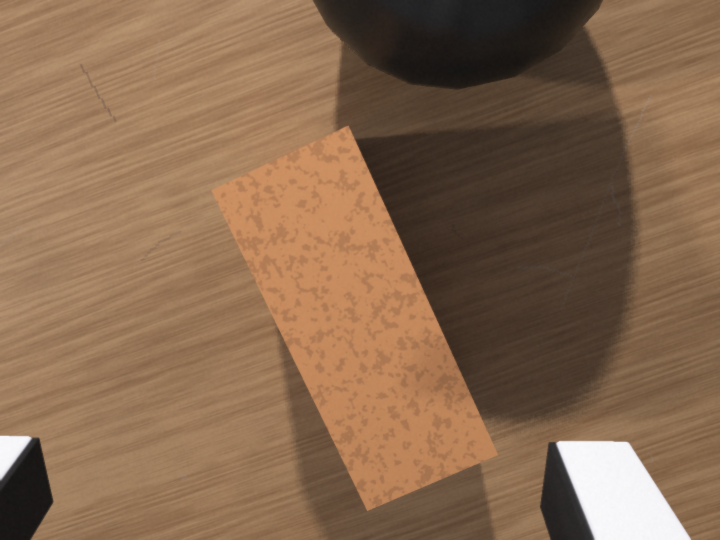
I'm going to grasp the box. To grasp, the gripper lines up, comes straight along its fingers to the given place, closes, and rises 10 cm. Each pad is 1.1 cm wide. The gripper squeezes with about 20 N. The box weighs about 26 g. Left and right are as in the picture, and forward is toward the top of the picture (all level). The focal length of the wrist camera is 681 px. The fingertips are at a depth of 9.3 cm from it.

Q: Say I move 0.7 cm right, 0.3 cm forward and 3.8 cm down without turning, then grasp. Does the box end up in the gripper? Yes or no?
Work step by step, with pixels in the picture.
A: Open fingertips: (178, 372) and (532, 374)
Their height above the table: 5.3 cm
Way in: clear.
Between the pads: nothing. They close 0.2 cm short of it.
Answer: No

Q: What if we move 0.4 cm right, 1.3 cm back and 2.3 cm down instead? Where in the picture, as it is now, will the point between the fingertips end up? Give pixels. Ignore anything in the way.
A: (332, 485)
